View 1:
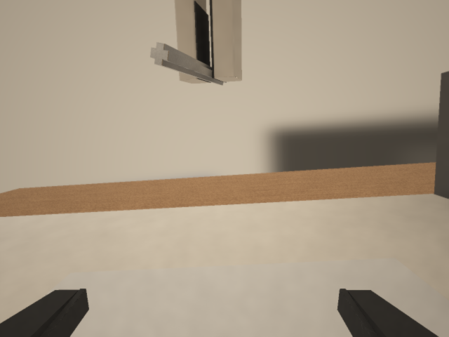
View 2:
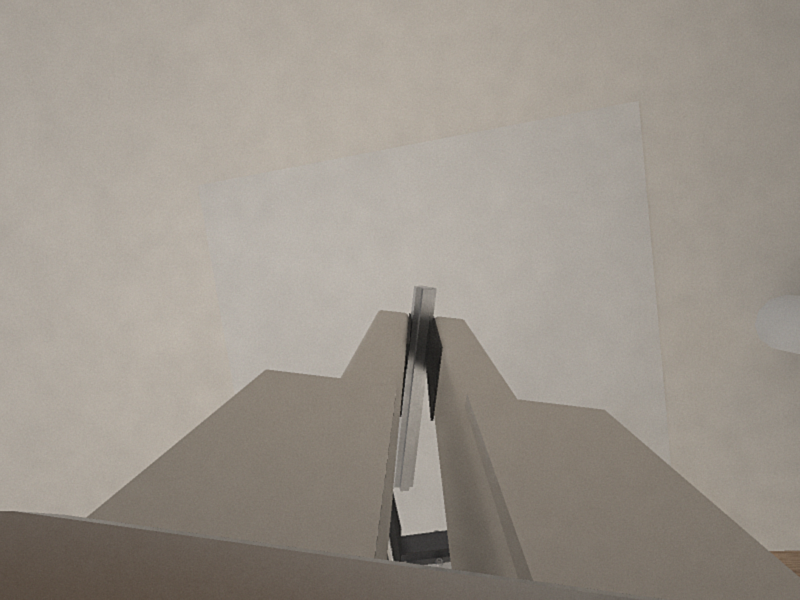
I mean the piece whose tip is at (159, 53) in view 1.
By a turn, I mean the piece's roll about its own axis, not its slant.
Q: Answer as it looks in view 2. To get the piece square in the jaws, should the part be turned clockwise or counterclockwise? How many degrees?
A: 14° clockwise

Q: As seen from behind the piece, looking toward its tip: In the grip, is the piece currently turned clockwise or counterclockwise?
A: Counterclockwise
